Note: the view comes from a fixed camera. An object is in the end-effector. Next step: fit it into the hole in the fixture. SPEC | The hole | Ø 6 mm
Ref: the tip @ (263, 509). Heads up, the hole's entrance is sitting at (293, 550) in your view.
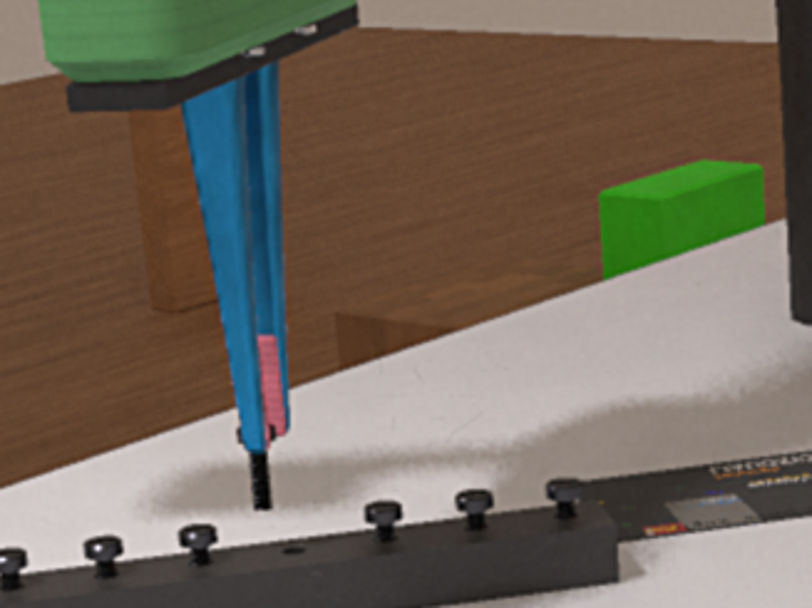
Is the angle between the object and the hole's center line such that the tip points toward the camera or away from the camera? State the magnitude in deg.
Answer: Hard to tell from this view: probably between 16 degrees toward and 14 degrees away. A closer look or another angle would help.

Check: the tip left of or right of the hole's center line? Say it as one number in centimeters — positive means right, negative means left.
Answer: -0.63

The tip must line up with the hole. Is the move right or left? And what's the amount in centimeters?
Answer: 0.63 cm right

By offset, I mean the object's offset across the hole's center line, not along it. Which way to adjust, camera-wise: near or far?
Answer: Near.

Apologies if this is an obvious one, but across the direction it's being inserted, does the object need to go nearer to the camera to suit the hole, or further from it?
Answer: nearer

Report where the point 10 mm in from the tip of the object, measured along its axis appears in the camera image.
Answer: (259, 469)

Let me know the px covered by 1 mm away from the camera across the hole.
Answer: 1.3

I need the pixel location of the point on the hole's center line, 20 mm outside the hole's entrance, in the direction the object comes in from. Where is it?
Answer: (285, 471)

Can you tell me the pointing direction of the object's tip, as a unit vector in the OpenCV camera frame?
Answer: [0.05, 0.95, 0.31]

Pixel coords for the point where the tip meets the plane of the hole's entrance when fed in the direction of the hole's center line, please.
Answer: (267, 548)
